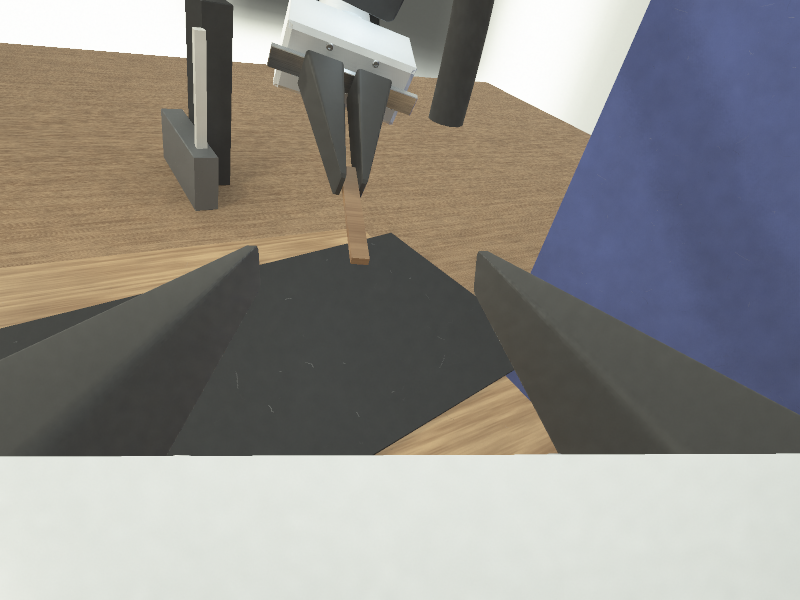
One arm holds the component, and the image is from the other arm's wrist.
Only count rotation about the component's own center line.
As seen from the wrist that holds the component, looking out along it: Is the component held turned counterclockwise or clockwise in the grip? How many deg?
Clockwise, 9°

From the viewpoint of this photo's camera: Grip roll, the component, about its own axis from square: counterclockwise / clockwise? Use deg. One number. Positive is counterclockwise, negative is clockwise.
9
